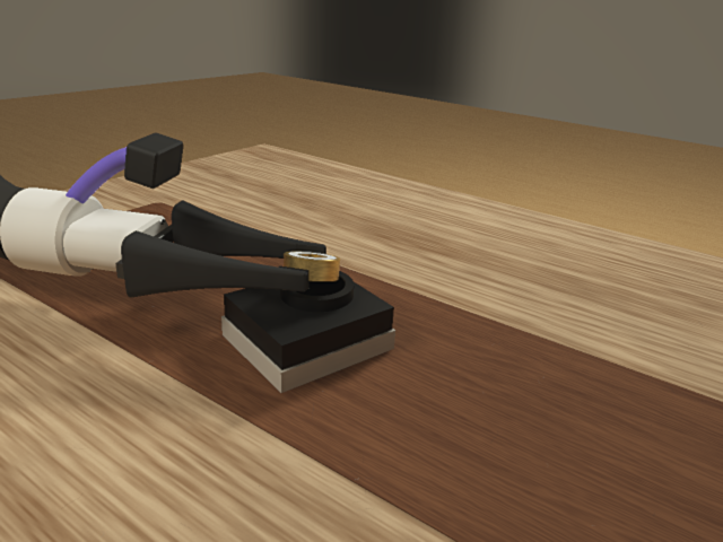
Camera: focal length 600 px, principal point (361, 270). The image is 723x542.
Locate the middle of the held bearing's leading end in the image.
(310, 276)
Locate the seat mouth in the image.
(317, 282)
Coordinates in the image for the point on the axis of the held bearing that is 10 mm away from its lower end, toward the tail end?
(311, 262)
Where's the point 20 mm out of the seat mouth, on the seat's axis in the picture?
(317, 257)
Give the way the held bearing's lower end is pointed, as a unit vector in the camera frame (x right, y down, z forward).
[-0.11, 0.98, 0.14]
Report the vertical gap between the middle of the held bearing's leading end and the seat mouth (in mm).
6
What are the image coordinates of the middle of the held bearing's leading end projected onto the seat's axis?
(317, 275)
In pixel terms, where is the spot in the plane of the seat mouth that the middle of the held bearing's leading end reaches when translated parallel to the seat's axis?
(310, 283)
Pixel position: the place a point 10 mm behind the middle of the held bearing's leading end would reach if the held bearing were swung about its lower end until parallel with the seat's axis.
(310, 263)
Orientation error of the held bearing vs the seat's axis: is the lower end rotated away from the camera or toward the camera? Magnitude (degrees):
16.9° toward
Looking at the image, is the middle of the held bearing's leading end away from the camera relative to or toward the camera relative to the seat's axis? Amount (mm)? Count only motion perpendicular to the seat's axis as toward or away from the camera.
2 mm toward
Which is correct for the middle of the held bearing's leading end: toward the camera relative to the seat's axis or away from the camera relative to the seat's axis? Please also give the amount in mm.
2 mm toward
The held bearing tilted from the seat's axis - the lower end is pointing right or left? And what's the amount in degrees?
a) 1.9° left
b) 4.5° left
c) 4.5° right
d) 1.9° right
b
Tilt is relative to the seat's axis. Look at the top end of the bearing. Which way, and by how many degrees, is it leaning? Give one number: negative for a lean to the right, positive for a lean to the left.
-4.5°
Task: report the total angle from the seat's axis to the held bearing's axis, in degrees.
17.5
